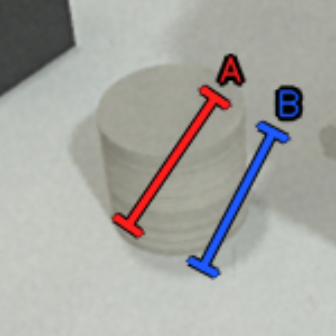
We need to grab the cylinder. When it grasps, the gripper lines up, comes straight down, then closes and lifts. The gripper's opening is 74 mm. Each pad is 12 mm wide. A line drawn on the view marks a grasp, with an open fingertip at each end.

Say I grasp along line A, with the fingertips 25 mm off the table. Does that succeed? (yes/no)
yes
